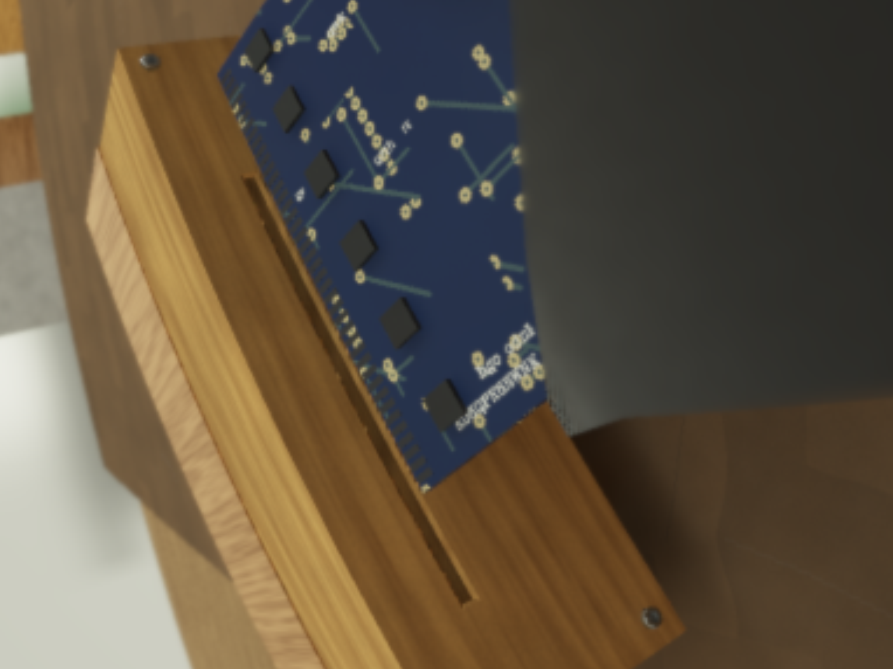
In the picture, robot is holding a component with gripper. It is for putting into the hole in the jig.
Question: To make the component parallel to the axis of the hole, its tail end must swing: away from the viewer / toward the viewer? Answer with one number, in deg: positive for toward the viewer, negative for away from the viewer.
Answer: 13
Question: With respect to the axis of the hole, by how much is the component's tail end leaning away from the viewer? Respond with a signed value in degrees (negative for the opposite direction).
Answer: 13
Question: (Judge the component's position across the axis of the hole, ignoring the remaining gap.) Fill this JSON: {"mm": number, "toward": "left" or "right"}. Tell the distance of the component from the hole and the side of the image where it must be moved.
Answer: {"mm": 15, "toward": "right"}
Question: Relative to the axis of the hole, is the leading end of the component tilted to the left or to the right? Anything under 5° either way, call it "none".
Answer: left
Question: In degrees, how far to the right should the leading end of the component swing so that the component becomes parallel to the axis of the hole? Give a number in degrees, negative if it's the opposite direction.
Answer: 10
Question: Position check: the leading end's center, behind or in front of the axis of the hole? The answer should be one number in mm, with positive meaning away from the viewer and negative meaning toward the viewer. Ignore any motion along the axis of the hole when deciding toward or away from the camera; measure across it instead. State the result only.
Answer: 8
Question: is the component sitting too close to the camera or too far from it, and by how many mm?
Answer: too far from the camera, 8 mm
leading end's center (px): [306, 261]
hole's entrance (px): [346, 373]
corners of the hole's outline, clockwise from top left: [247, 182], [257, 180], [470, 589], [459, 595]
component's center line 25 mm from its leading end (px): [391, 161]
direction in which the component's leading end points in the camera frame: [-0.62, 0.62, 0.49]
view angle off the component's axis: 50°
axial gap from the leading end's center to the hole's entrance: 11 mm
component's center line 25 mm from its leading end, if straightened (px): [354, 165]
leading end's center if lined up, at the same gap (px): [366, 342]
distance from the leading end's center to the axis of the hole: 17 mm
